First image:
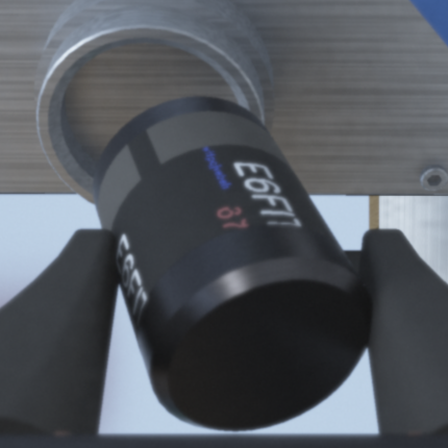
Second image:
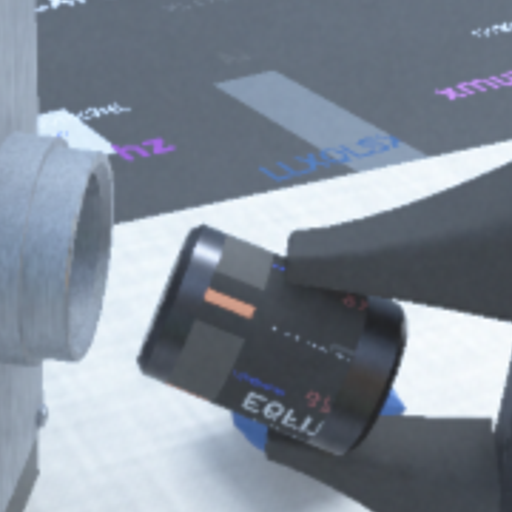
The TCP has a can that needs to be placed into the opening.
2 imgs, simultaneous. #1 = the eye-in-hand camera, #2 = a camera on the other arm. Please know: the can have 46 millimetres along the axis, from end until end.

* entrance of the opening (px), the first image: [150, 132]
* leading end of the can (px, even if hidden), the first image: [184, 174]
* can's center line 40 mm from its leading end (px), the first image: [255, 328]
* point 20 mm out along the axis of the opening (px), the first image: [141, 194]
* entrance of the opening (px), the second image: [91, 257]
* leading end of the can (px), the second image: [162, 295]
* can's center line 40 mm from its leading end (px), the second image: [347, 370]
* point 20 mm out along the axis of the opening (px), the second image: [190, 269]
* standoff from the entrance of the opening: 14.6 mm
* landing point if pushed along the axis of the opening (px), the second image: [92, 286]
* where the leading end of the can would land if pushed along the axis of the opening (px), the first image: [188, 130]

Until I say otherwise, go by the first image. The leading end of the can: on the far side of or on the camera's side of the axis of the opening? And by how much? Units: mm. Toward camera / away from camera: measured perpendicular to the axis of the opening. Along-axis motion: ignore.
camera's side, 1.6 mm

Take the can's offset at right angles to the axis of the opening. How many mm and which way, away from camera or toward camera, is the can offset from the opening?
1.6 mm toward the camera.

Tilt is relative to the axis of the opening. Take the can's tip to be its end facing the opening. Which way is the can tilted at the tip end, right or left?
Left

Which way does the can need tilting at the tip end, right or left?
Right

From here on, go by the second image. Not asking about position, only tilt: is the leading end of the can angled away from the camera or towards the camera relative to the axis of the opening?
towards

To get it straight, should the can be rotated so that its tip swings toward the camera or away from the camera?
Away from the camera
